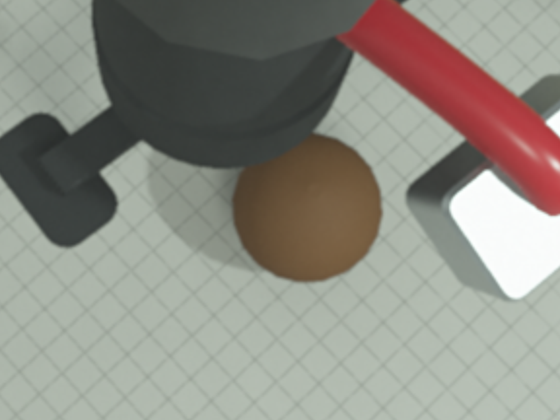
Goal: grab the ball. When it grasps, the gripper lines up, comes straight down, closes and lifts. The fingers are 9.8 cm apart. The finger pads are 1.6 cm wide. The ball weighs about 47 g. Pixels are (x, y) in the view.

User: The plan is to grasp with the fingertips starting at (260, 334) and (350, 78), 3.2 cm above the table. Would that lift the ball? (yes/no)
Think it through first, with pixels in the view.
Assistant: Way in: clear.
The fingers overlap it by 2.1 cm from their tips.
Width at the pads: 5.1 cm
Once gripped, the pads press on it about 10° from head-on.
Weight: about 47 g
Center of mass: (306, 207), 0.1 cm horizontally from the middle of where it's gripped
The pads can hold that.
Answer: yes
